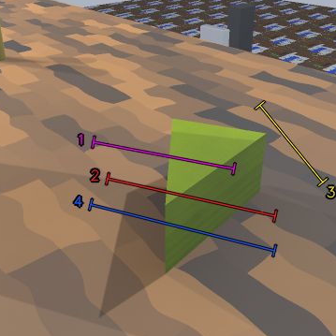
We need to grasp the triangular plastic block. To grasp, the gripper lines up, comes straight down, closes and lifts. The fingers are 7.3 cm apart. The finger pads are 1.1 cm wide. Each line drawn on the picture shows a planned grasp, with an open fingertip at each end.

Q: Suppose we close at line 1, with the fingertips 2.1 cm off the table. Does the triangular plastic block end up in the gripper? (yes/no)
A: no
